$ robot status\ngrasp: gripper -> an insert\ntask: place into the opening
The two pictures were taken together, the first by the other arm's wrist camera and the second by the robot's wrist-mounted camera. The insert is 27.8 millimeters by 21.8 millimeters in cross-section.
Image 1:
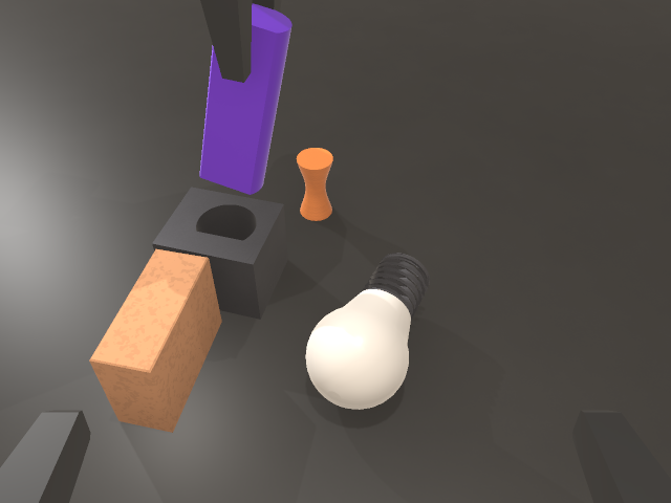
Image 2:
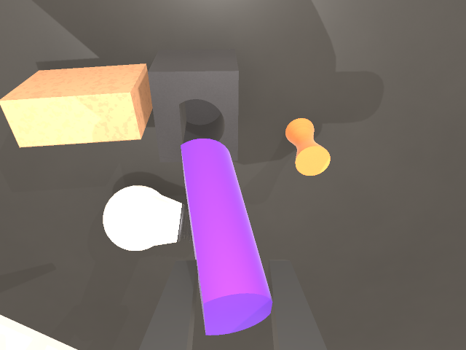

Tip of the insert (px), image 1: (232, 177)
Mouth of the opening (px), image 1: (226, 224)
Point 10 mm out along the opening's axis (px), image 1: (223, 208)
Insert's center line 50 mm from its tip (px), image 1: (247, 70)
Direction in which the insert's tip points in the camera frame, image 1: [-0.22, 0.75, 0.63]
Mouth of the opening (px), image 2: (197, 125)
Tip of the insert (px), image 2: (200, 162)
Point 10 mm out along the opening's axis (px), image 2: (196, 134)
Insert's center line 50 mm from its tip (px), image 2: (219, 258)
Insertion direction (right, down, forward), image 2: [-0.04, -0.56, 0.83]
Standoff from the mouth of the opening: 27.0 mm
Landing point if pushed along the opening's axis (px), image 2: (202, 134)
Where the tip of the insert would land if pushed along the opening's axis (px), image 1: (238, 223)

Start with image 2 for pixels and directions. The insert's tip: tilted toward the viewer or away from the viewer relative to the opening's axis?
Toward

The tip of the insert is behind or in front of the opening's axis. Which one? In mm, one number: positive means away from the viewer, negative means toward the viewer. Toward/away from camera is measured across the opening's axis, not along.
+4.9

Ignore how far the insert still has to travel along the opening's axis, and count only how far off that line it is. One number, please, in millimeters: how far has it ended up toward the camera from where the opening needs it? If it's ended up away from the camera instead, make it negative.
-4.9 mm

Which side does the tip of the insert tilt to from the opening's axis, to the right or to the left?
Left

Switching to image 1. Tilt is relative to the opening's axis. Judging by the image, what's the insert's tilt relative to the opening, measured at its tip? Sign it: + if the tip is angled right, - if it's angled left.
-13.6°

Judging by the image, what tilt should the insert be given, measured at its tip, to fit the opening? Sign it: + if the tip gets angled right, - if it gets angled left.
13.6°

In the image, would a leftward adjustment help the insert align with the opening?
Yes
